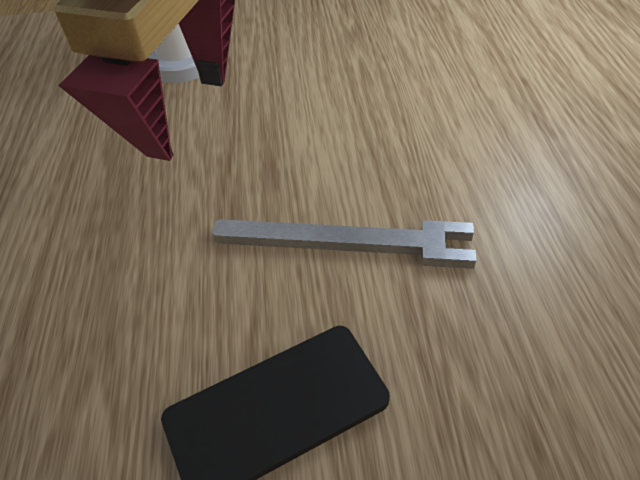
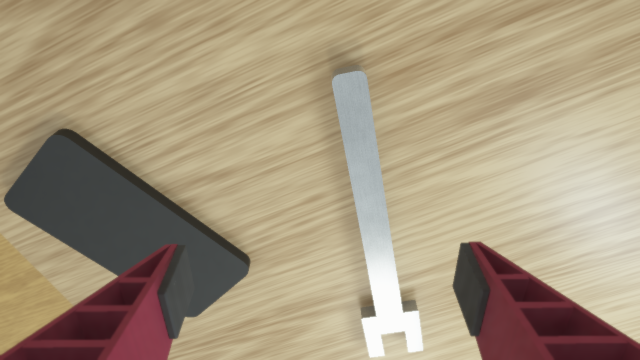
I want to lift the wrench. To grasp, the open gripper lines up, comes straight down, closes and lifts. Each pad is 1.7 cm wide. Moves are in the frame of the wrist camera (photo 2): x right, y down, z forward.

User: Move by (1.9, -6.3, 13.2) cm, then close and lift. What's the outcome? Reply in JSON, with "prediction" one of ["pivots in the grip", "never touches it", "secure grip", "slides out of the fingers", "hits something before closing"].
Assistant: {"prediction": "pivots in the grip"}

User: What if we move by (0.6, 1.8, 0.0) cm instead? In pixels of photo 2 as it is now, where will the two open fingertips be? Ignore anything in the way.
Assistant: (211, 328) and (476, 325)

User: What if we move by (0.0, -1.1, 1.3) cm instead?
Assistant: (202, 225) and (443, 223)

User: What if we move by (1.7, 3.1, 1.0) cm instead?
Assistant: (252, 358) and (499, 356)
